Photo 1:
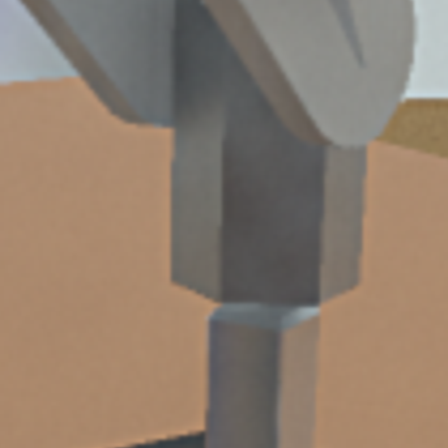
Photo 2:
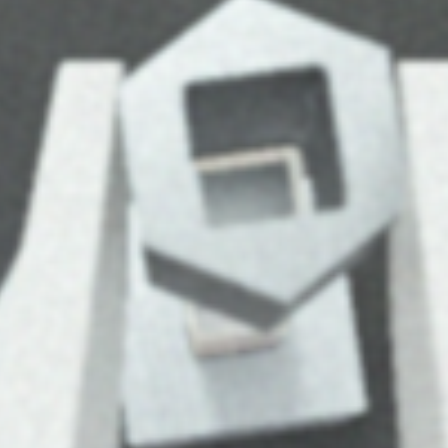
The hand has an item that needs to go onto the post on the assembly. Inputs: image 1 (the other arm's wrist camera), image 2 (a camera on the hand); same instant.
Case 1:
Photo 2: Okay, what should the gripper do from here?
It's lined up and straight, so guide it straight on.
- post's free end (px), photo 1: (264, 305)
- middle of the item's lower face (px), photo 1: (265, 284)
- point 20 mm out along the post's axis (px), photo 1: (270, 124)
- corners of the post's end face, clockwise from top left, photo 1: (215, 308), (249, 292), (313, 302), (280, 319)
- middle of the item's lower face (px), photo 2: (249, 205)
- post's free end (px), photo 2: (249, 210)
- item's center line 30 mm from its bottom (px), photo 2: (262, 152)
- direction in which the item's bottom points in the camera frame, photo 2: [-0.03, 0.20, 0.98]
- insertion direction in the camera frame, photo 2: [-0.03, 0.21, 0.98]
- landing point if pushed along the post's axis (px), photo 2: (248, 209)
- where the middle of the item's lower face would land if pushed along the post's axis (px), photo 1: (264, 305)
